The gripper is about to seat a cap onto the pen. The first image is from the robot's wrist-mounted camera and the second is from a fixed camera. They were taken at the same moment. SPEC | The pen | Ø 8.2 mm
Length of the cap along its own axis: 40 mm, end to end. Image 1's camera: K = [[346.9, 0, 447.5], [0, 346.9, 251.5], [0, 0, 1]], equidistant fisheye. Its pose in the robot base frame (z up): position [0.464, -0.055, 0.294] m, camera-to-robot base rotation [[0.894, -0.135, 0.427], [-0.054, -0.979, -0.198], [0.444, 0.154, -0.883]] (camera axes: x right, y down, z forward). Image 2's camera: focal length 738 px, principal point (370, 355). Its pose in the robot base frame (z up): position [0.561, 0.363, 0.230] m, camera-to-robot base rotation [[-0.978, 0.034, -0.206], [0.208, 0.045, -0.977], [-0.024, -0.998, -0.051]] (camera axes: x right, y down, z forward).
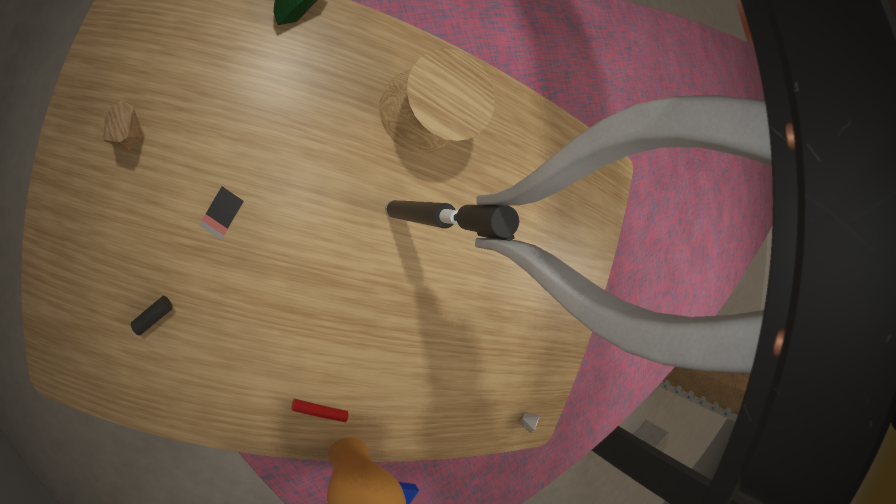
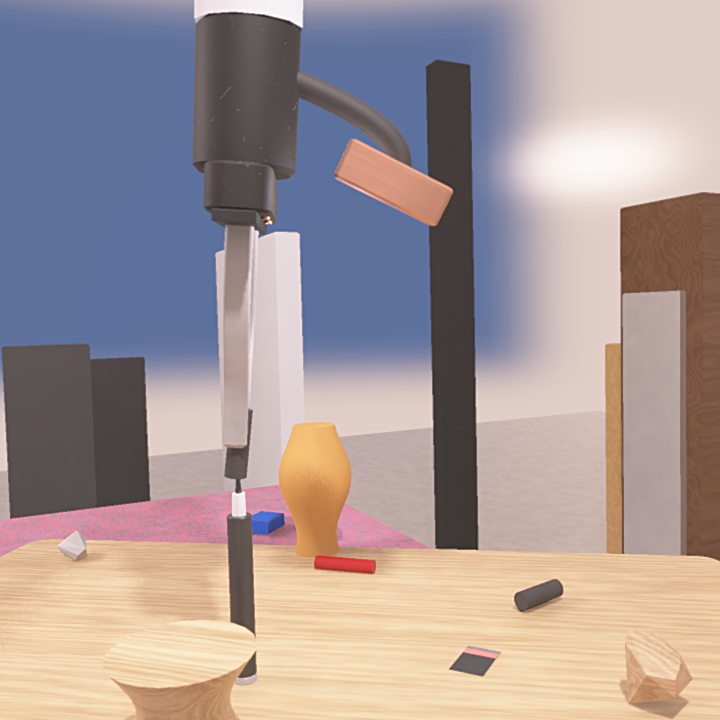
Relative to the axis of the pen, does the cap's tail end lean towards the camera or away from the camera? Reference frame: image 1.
towards
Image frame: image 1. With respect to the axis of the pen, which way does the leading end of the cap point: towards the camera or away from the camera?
away
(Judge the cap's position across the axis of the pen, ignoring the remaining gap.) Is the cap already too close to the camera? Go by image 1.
No
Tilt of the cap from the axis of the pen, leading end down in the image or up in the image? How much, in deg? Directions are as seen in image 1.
0.6° down
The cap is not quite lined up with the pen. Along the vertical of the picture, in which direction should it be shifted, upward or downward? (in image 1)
Downward
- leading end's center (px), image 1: (468, 217)
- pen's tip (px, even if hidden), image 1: (464, 218)
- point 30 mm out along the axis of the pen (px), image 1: (497, 223)
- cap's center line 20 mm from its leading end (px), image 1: (484, 219)
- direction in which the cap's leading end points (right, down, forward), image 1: [-0.33, -0.13, 0.93]
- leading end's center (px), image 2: (235, 476)
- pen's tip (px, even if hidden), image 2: (238, 478)
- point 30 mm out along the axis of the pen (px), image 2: (236, 427)
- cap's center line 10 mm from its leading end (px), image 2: (236, 460)
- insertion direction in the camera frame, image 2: [0.02, 1.00, 0.05]
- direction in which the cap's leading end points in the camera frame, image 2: [-0.10, 0.99, 0.06]
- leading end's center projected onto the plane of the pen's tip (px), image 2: (235, 478)
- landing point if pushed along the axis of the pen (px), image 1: (466, 217)
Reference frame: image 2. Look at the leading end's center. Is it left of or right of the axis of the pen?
left
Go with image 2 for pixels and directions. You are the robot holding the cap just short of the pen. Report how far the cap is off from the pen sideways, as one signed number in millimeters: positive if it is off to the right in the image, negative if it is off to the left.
-1.4 mm
